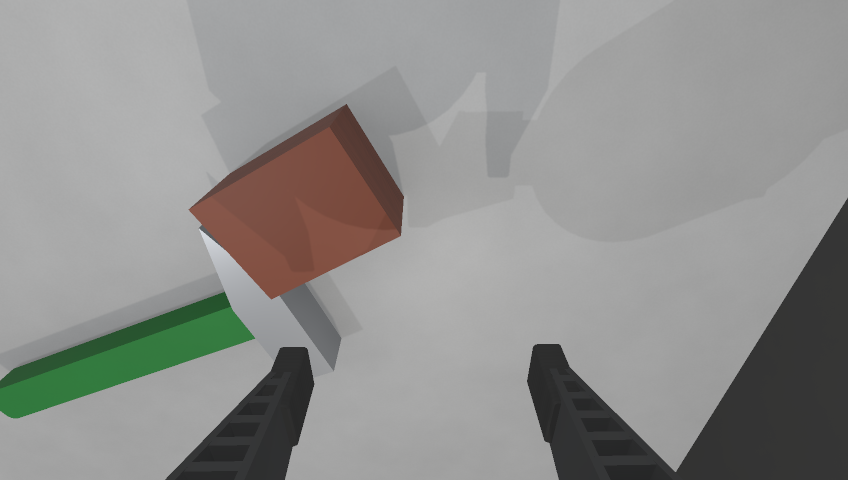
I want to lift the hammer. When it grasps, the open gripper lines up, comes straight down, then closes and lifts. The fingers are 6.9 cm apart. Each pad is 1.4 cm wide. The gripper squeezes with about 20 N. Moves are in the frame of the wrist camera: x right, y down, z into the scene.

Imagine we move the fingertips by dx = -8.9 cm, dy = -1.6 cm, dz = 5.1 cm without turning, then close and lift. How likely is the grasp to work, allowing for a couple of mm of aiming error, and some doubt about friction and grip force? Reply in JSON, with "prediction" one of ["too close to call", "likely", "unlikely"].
{"prediction": "too close to call"}
